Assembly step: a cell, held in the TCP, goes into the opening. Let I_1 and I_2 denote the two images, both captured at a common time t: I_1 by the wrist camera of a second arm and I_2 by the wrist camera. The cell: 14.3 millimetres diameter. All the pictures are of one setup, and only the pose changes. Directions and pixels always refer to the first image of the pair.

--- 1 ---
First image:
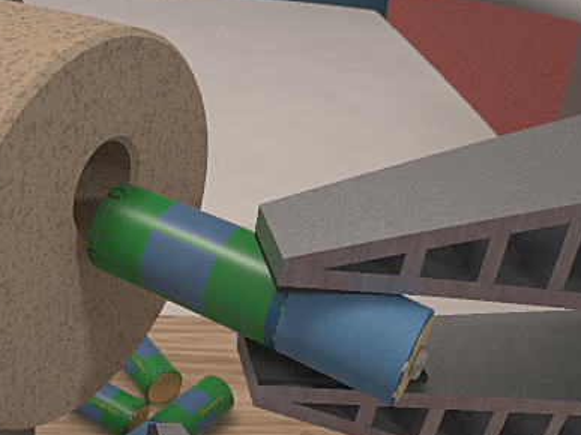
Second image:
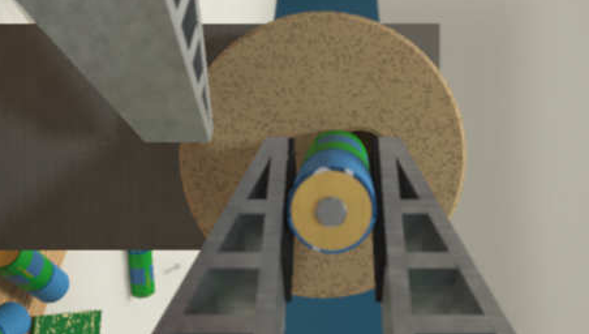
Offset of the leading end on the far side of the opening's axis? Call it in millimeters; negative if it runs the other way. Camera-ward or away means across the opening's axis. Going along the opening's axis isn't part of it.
2

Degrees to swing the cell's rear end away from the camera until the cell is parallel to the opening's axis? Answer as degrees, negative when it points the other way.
-2.3

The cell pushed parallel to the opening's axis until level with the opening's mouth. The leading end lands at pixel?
[103, 221]

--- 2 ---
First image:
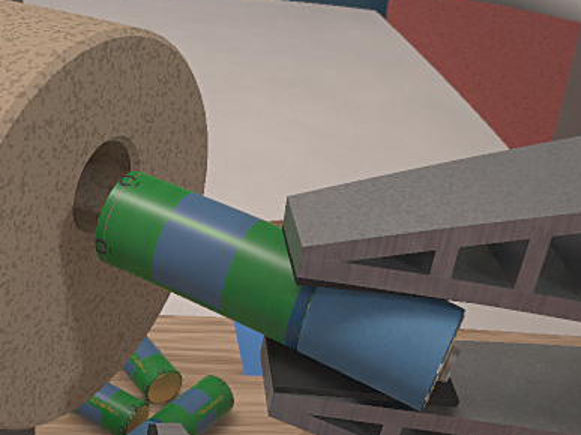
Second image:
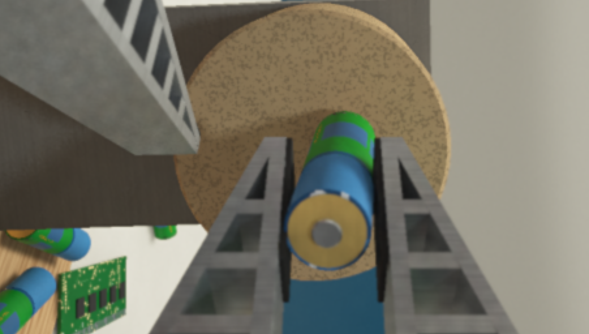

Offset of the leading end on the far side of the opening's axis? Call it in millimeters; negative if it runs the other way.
-4

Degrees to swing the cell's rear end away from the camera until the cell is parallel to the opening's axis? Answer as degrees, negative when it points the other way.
-4.7

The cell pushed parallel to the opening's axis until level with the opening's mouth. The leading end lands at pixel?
[86, 202]

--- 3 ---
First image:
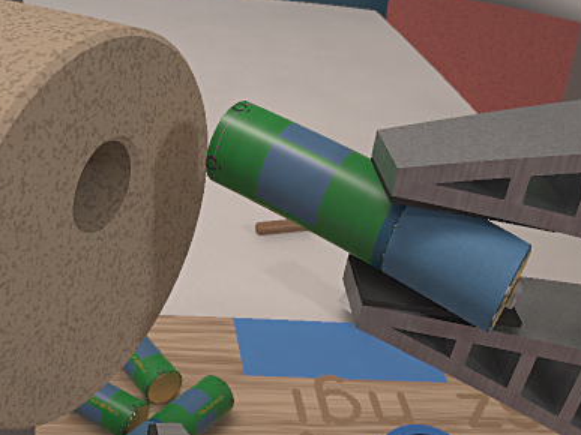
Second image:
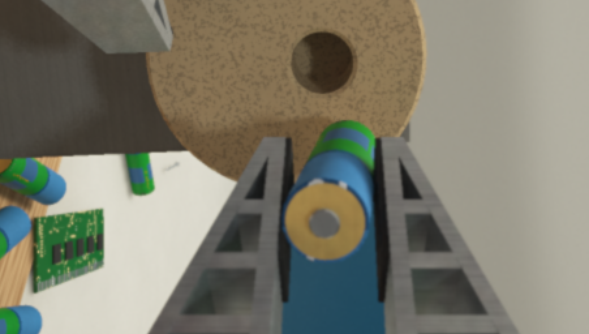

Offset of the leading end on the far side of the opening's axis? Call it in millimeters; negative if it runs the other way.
14

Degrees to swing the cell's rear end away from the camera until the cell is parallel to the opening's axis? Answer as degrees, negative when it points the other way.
-0.6

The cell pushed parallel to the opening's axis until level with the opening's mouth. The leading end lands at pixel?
[175, 123]
